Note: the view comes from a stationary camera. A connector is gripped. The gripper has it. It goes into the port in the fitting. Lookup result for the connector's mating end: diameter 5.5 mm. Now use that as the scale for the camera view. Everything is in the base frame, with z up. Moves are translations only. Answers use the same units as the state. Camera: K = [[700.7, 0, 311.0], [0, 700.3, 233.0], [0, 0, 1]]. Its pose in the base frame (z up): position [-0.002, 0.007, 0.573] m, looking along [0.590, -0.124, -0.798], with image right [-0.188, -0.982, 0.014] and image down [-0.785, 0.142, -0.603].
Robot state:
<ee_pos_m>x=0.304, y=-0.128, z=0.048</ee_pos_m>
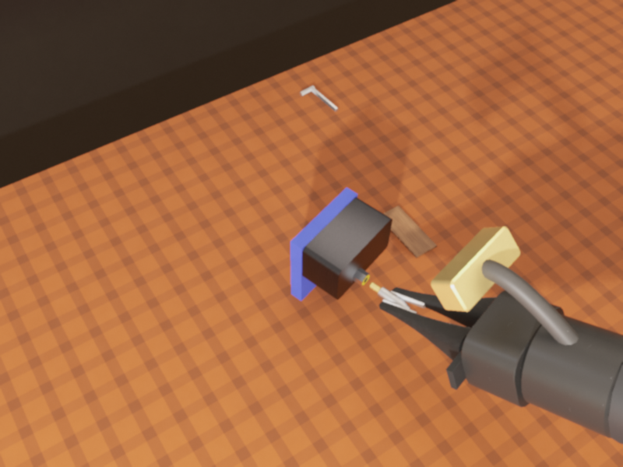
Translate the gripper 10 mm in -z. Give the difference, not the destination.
x=0.000, y=0.000, z=-0.010
